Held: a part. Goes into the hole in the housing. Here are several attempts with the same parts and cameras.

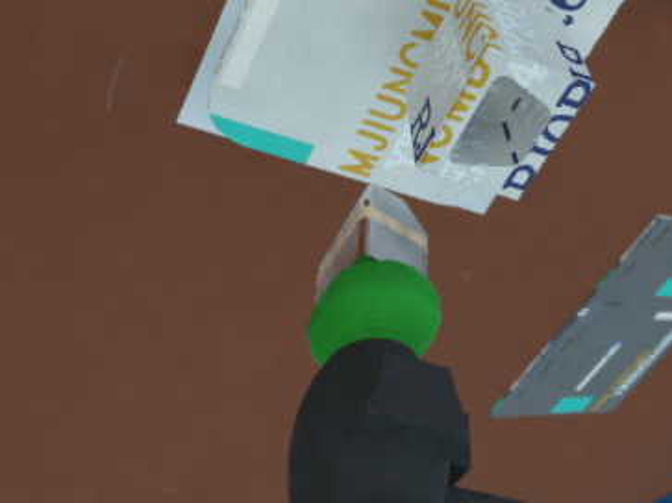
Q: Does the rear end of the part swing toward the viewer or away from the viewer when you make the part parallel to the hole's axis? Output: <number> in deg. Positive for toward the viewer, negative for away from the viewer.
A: 5
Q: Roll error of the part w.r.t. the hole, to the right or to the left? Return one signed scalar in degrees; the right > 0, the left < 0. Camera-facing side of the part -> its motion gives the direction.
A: -1
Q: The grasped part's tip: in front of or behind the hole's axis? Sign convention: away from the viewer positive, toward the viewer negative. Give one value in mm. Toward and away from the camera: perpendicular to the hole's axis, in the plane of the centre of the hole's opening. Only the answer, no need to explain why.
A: 0.4
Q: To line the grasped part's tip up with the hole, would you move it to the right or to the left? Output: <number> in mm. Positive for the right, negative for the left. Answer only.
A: 18.6
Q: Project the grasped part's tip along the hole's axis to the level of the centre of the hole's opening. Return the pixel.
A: (373, 155)
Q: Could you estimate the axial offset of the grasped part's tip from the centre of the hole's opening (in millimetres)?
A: 10.5 mm

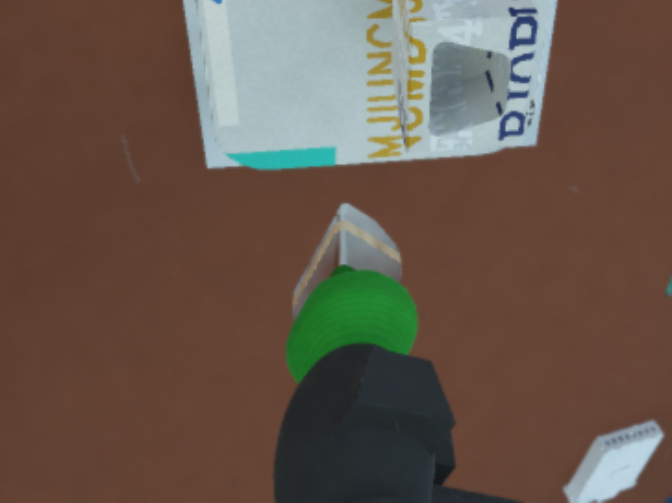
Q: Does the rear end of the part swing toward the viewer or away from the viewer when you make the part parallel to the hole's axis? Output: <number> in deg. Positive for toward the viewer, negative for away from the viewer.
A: -4
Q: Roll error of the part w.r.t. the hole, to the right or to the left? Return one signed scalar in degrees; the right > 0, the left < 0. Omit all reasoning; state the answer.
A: 24
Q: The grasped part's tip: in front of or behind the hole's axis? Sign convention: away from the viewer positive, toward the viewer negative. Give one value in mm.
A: 11.9
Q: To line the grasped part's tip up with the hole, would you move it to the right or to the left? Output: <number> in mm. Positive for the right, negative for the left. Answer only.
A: 18.9
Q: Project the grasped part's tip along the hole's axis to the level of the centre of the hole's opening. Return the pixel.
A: (345, 177)
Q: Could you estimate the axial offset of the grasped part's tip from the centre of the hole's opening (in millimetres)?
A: 9.6 mm

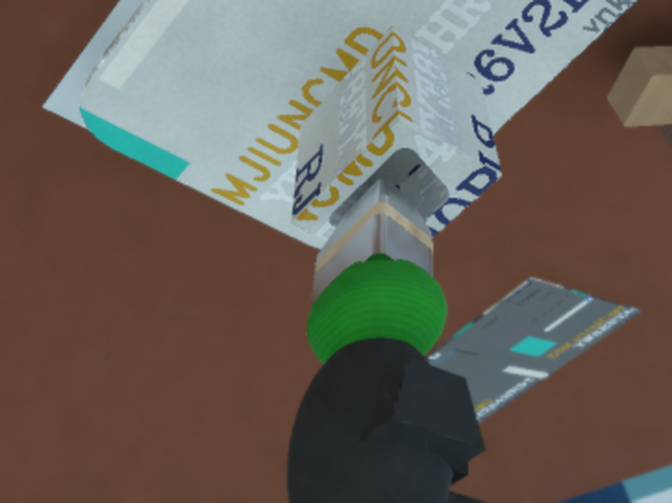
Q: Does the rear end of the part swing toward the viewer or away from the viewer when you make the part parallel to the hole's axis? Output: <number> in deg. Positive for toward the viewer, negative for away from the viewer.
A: 6
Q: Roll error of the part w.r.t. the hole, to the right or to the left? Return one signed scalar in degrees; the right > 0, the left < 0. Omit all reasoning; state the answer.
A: -6
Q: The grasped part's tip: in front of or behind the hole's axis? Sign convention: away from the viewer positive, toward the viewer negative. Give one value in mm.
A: -0.3
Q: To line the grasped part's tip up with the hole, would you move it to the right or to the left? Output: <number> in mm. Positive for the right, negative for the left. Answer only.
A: 1.8
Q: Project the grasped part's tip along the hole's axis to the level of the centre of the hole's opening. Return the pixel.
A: (380, 200)
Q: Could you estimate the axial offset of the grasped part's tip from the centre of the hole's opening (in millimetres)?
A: 0.7 mm

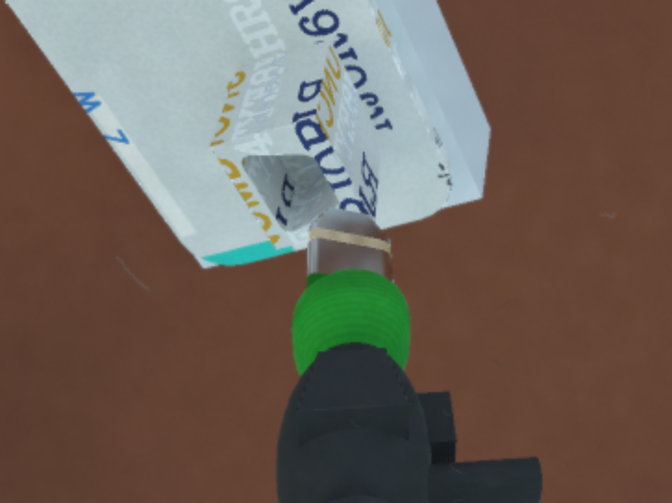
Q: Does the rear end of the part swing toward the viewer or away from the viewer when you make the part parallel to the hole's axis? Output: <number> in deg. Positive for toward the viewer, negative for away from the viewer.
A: -3
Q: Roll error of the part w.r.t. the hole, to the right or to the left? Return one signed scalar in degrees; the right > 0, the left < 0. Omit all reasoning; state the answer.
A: 22
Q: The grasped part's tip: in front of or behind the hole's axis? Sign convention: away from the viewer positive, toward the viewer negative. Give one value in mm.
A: -6.5
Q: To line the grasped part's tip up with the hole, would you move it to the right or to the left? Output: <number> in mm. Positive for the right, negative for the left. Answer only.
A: -8.5
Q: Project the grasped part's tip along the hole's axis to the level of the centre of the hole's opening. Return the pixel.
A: (356, 164)
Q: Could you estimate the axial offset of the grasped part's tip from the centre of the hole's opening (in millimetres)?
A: 12.4 mm

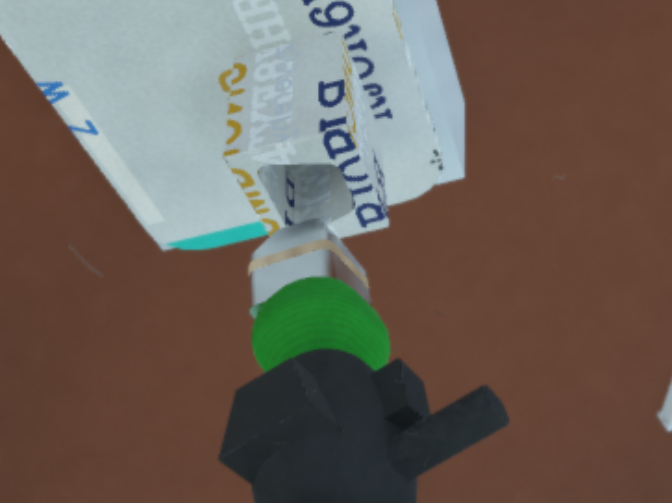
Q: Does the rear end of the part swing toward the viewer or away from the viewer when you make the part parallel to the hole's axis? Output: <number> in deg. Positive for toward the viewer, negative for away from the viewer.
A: -10
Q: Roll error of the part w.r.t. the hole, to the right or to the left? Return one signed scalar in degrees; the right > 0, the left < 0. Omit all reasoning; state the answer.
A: -16
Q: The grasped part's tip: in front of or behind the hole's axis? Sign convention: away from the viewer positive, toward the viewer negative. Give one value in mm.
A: -0.2
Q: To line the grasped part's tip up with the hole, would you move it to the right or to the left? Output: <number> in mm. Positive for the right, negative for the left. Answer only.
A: -0.1
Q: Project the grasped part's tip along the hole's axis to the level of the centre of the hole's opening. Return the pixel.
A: (311, 194)
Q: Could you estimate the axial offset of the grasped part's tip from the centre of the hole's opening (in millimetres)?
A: 7.3 mm

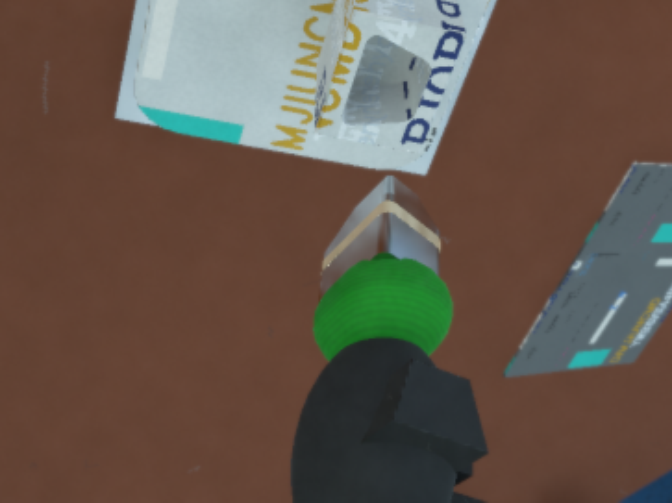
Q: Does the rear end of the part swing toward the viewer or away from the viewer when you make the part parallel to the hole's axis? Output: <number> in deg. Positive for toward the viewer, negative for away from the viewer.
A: 8
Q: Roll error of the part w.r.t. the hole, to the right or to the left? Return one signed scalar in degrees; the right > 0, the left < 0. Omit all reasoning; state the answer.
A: 15
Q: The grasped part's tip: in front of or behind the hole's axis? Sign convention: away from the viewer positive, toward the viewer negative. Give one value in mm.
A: 3.7
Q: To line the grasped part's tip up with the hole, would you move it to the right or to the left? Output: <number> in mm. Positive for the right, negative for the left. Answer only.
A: 1.4
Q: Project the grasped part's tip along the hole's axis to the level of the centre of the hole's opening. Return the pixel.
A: (381, 108)
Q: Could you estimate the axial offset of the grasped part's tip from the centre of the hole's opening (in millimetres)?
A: 19.1 mm

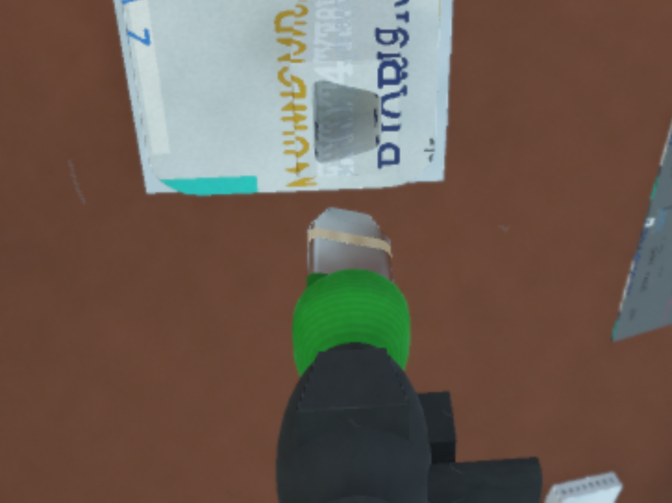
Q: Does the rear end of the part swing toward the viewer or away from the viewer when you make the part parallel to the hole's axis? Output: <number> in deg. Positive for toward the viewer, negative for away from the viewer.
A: 0
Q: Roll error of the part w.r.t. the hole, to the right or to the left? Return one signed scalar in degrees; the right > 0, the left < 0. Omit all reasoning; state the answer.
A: 0
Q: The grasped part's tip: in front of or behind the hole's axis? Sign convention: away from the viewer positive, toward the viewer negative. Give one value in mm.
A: 0.0
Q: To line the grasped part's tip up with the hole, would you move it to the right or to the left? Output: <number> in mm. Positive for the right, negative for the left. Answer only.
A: 0.0
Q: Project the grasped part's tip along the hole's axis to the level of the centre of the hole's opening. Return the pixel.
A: (347, 122)
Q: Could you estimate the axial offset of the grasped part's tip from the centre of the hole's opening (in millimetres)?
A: 22.5 mm

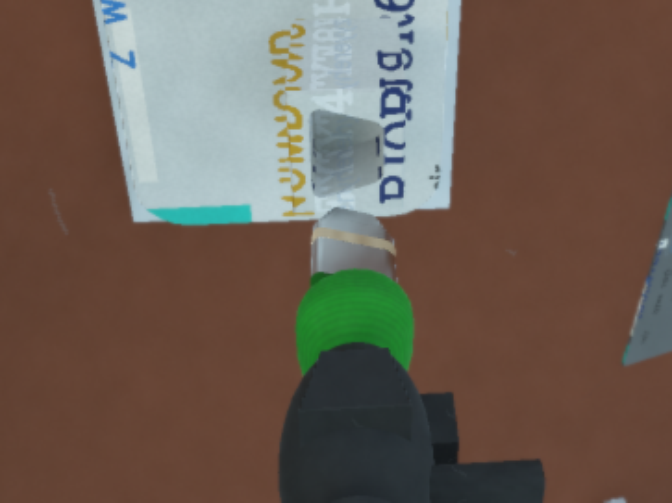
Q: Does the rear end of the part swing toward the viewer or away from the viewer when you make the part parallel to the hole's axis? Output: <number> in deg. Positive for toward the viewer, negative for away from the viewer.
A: 0
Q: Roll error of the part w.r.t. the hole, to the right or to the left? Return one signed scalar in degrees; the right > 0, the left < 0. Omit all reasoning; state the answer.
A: 0
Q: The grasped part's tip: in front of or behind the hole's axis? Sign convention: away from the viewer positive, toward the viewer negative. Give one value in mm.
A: 1.8
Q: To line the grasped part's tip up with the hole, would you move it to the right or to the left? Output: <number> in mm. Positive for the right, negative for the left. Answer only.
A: -0.7
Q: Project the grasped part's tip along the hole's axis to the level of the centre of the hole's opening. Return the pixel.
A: (352, 163)
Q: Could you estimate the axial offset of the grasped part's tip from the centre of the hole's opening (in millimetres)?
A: 13.1 mm
